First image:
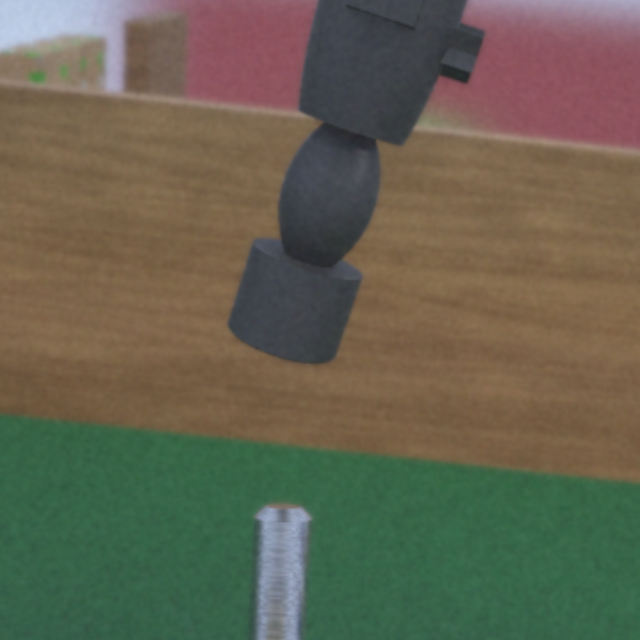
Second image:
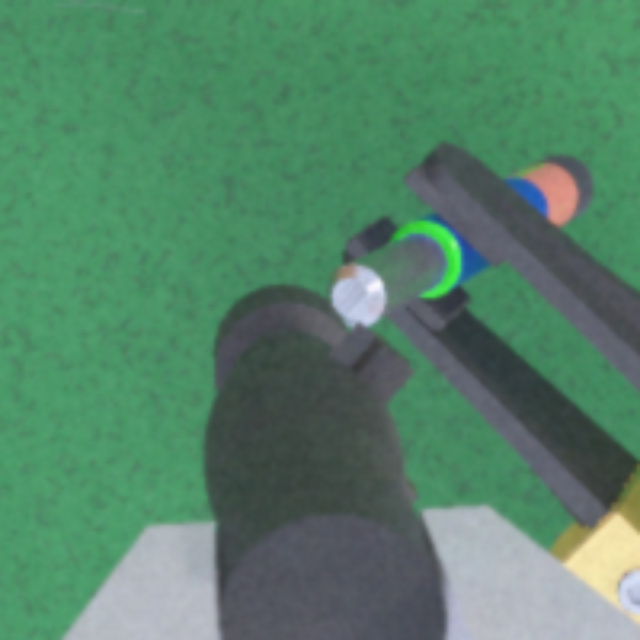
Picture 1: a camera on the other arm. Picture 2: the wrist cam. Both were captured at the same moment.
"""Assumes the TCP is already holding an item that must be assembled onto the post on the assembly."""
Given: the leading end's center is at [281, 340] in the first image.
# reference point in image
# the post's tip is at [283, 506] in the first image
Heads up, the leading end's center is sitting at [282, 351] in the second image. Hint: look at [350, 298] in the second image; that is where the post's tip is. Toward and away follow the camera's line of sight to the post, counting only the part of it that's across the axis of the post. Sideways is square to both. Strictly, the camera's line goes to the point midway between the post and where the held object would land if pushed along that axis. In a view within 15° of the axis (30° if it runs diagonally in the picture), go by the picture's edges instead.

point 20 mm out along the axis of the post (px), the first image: [293, 330]
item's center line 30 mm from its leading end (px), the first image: [364, 87]
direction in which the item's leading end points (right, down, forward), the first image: [-0.32, 0.93, 0.20]
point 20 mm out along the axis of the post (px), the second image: [276, 337]
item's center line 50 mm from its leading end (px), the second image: [308, 490]
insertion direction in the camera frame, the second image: [0.41, -0.23, 0.88]
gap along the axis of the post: 18.7 mm
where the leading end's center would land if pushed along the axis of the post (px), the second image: [350, 313]
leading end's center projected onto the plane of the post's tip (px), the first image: [272, 507]
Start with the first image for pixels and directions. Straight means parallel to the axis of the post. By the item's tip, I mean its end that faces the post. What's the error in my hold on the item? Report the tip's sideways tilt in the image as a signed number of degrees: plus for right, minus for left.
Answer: -14°
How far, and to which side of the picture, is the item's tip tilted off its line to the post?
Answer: 14° to the left
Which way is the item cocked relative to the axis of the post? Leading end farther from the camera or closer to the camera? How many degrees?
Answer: farther, 20°
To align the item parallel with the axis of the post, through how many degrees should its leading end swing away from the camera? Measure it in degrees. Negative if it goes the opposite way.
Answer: -20
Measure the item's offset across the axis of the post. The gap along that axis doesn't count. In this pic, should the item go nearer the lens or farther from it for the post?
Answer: Farther
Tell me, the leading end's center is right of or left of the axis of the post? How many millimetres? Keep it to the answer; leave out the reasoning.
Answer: left, 1.3 mm
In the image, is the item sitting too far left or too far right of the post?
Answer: Left
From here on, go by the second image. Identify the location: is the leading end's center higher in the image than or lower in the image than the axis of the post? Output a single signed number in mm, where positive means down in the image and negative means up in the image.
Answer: 1.4
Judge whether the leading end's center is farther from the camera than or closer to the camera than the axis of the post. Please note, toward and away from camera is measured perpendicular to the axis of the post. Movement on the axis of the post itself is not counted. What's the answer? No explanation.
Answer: farther
